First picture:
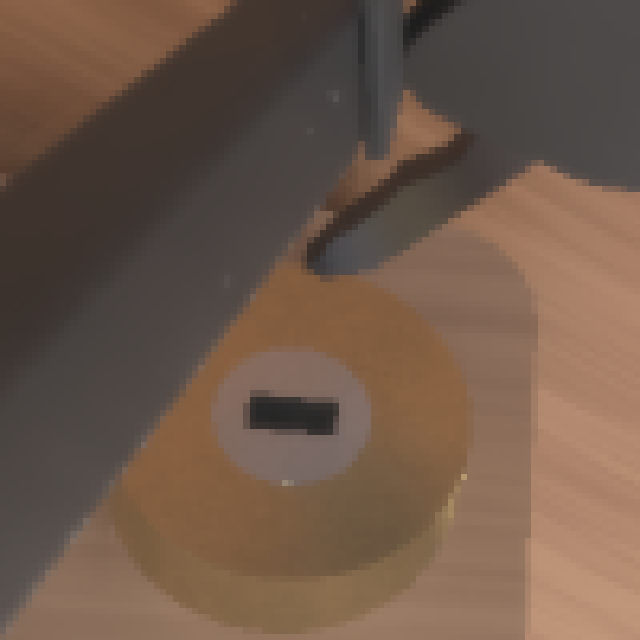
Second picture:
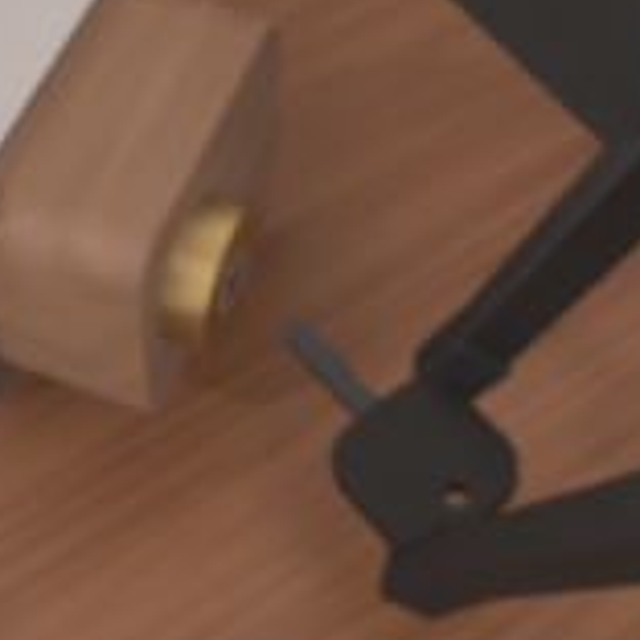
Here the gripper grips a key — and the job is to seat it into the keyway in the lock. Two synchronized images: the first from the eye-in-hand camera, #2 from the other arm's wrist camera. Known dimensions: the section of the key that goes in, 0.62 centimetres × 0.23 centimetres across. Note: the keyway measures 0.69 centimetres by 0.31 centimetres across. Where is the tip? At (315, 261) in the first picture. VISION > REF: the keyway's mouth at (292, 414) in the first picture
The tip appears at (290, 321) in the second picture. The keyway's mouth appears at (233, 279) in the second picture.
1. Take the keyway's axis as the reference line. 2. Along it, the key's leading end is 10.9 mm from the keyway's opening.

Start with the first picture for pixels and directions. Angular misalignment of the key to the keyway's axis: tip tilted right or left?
left
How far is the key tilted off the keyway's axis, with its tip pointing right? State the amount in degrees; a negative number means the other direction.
-31
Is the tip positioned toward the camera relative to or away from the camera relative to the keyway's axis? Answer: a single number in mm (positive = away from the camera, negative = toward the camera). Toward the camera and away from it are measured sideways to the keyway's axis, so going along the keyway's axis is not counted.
7
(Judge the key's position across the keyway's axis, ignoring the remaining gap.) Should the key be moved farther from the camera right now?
No
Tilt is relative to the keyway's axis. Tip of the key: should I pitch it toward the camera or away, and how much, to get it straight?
Toward, 2°
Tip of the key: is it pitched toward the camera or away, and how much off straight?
Away, 2°
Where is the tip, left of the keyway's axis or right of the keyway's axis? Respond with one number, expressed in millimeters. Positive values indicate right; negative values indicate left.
0
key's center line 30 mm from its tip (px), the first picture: (575, 86)
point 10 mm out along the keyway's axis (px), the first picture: (302, 343)
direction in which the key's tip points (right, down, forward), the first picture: [-0.67, 0.46, 0.58]
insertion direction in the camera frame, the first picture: [-0.18, 0.66, 0.73]
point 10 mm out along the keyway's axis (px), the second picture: (286, 296)
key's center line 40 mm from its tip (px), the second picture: (440, 481)
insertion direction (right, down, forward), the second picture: [-0.93, -0.26, 0.25]
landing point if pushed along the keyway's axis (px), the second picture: (233, 302)
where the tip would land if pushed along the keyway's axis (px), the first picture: (304, 340)
